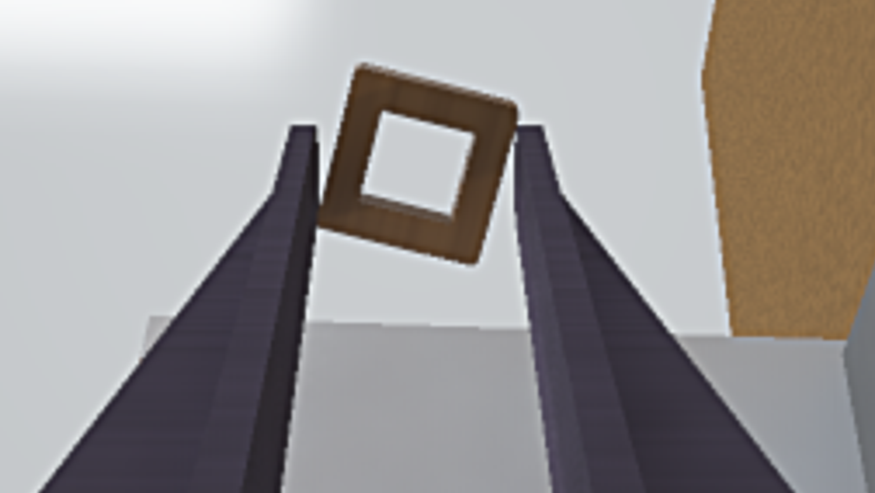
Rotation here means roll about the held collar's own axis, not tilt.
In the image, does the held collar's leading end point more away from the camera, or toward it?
away

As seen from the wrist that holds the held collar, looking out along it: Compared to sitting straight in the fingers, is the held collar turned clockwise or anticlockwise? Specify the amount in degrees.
clockwise, 15 degrees

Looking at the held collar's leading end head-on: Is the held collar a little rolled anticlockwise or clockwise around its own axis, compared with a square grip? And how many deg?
anticlockwise, 15 degrees
